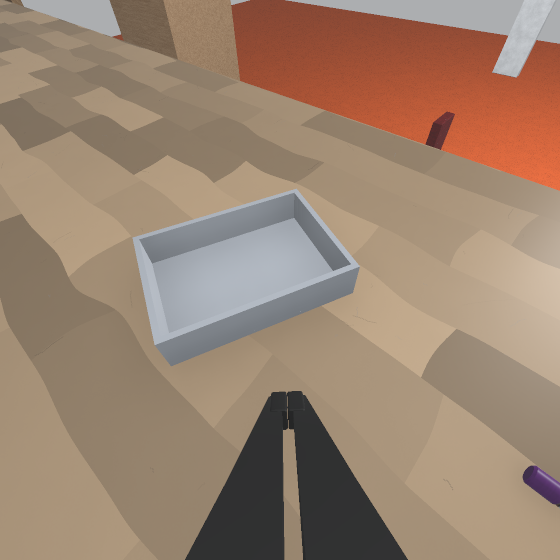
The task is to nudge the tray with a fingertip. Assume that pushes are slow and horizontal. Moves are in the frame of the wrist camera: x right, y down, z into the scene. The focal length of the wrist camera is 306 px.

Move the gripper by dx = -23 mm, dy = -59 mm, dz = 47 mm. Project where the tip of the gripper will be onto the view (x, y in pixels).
[250, 279]

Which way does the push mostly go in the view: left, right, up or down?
up

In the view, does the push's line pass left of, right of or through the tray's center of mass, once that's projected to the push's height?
Through it

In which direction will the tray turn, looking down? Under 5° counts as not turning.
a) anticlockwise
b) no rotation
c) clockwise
b
